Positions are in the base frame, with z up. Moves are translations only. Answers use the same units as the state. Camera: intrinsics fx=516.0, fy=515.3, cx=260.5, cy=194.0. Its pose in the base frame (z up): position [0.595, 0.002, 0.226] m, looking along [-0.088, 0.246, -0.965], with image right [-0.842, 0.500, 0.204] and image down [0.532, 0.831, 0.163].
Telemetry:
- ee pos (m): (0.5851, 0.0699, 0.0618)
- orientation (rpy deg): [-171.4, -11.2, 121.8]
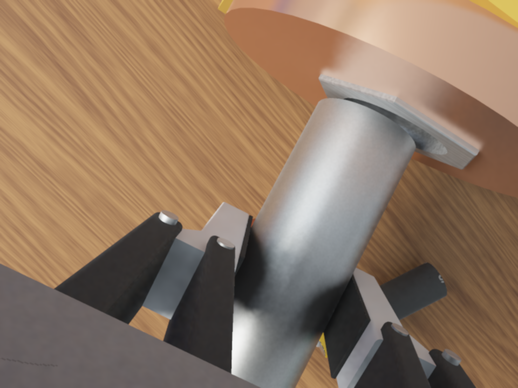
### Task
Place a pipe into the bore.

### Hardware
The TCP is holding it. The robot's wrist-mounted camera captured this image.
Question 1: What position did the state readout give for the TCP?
(0.5851, 0.0699, 0.0618)
